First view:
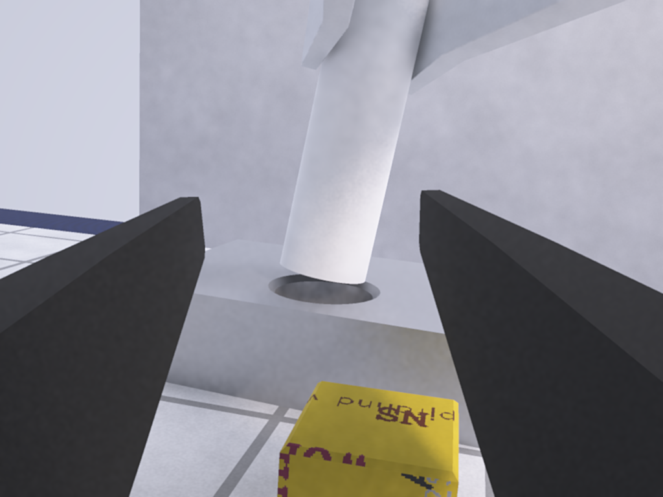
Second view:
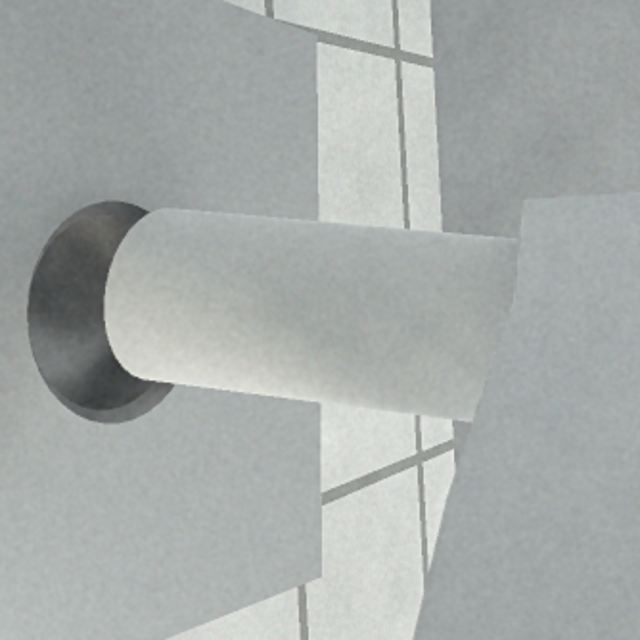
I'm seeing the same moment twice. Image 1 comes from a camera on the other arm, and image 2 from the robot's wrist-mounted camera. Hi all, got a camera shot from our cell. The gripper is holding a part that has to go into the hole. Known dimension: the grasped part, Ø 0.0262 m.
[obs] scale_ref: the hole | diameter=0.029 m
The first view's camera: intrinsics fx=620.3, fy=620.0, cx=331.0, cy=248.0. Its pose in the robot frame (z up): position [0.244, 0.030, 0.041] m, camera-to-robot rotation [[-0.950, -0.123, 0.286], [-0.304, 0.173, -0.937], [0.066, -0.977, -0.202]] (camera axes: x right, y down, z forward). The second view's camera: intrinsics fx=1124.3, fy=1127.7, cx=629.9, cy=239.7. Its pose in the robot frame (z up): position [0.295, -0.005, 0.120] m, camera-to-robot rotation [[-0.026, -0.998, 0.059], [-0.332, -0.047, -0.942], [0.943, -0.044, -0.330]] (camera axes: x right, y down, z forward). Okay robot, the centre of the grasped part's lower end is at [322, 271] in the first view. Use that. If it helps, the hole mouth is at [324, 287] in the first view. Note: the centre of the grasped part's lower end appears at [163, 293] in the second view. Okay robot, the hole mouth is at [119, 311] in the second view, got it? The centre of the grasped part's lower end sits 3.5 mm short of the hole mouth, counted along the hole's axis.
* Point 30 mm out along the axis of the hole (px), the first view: [331, 185]
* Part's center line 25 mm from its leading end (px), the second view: [311, 310]
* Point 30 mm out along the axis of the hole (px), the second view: [289, 306]
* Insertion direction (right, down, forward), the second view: [-0.94, 0.04, 0.33]
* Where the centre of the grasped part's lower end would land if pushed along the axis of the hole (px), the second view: [145, 294]
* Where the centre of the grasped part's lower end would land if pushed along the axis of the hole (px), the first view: [321, 282]

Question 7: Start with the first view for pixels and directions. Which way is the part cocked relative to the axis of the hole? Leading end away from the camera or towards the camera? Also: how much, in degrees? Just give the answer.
3° towards

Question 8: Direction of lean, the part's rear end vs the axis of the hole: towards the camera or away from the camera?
Away

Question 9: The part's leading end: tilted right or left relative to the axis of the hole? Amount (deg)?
8° left

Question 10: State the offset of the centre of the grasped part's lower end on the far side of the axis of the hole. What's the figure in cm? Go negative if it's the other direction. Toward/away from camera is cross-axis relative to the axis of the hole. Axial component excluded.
+0.6

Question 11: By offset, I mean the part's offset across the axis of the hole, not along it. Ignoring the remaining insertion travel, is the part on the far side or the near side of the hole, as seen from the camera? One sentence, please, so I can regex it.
It is on the far side.
